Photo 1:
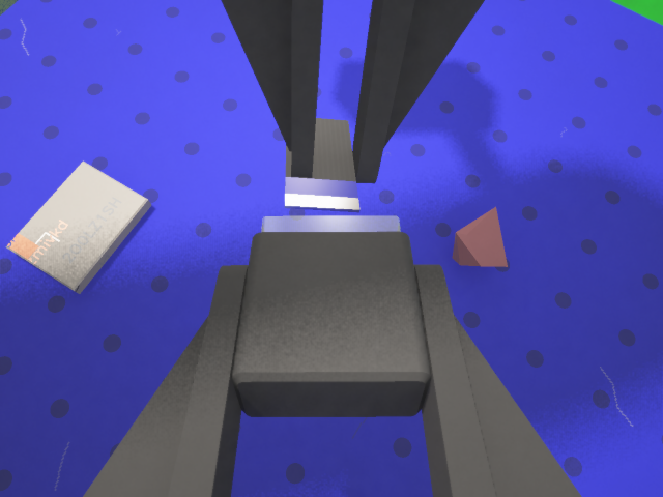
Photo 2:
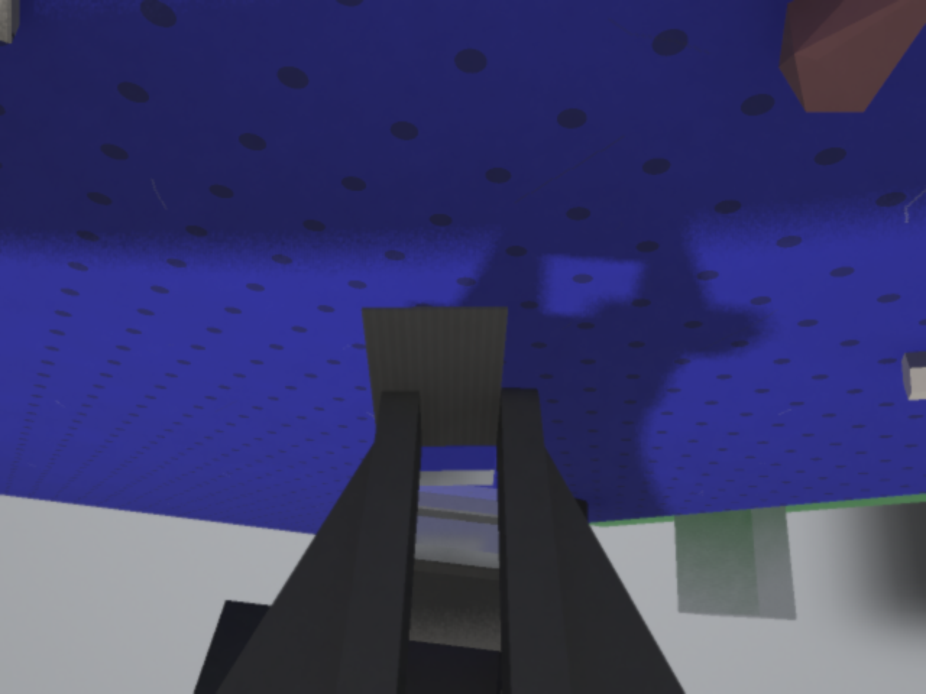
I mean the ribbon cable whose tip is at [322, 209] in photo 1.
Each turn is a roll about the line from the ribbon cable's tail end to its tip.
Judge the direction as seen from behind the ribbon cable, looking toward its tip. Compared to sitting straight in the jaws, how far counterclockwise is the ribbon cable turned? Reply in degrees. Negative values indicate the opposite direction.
2.5
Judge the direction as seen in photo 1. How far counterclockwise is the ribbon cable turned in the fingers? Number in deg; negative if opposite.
-2.5
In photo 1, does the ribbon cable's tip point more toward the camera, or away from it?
toward
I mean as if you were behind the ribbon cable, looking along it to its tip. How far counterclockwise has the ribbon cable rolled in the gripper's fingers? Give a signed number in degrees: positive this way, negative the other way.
2.5
